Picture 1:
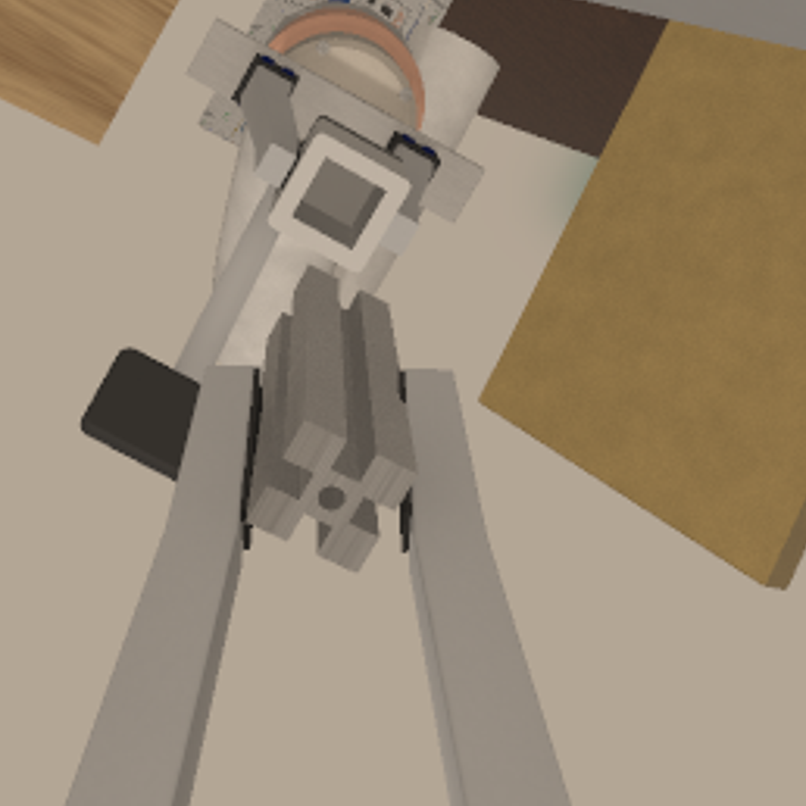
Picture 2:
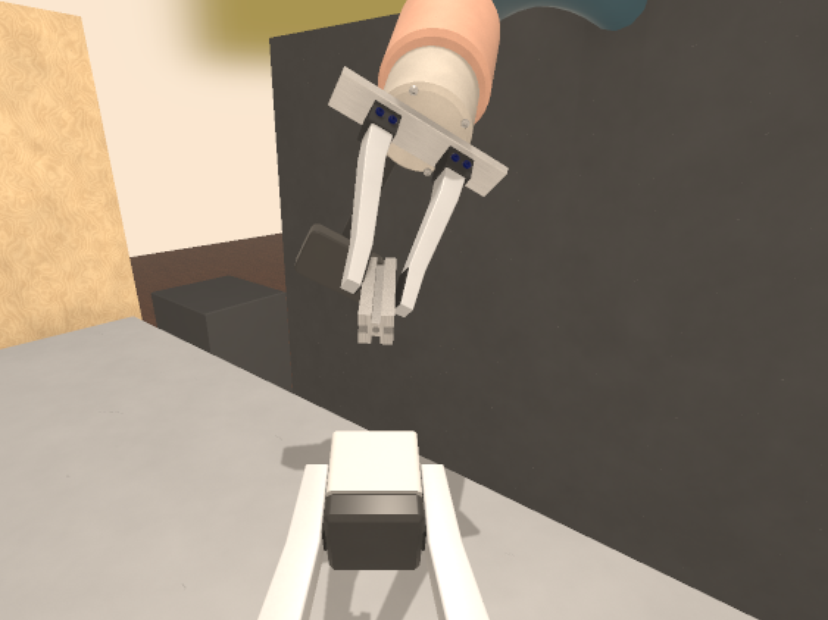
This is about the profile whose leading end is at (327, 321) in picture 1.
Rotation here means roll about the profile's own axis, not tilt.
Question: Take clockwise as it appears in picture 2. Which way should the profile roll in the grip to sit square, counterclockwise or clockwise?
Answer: Clockwise
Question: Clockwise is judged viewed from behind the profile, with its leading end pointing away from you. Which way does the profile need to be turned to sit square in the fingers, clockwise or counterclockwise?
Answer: Counterclockwise
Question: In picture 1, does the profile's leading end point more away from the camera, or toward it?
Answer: Away
